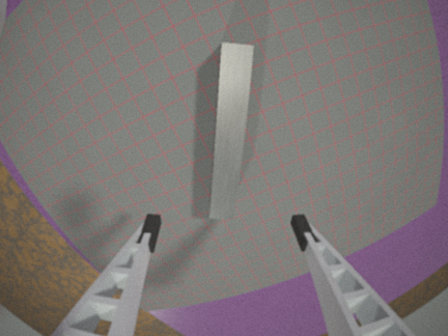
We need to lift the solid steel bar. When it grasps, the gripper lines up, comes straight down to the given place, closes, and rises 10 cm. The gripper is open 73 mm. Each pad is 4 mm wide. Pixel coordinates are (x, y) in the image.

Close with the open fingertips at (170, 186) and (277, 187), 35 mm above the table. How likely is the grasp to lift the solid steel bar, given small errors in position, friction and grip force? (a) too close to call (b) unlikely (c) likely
b
